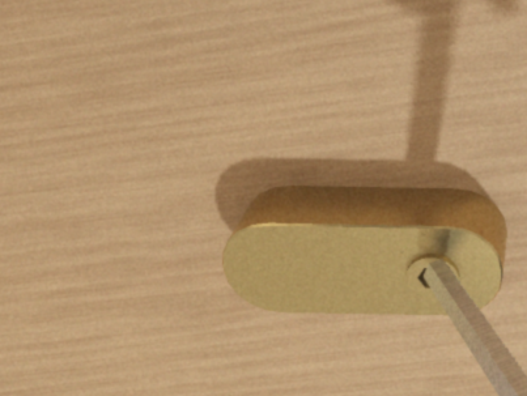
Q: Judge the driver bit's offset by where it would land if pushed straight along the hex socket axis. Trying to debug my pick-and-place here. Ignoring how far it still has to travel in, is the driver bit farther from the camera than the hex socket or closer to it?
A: Closer
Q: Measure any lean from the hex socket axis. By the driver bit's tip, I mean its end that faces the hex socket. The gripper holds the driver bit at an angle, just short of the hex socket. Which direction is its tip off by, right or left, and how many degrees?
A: Left, 23 degrees
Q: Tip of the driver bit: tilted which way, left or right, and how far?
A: 23° to the left
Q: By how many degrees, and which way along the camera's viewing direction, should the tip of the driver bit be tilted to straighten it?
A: 22° toward the camera
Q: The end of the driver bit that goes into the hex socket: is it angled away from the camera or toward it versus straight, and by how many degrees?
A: Away from the camera, 22°
